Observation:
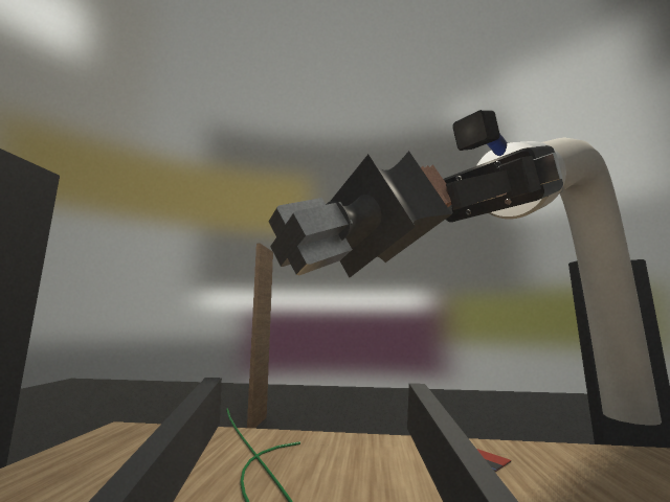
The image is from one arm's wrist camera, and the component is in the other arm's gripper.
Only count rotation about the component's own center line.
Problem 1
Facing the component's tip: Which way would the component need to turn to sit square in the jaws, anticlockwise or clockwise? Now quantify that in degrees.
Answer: clockwise, 20 degrees

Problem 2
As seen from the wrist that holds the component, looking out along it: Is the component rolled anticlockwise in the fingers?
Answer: no

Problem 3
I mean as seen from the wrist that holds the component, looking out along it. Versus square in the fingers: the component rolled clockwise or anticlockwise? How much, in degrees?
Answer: clockwise, 20 degrees

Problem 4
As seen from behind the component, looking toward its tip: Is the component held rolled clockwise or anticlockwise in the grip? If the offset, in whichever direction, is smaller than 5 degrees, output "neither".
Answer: clockwise
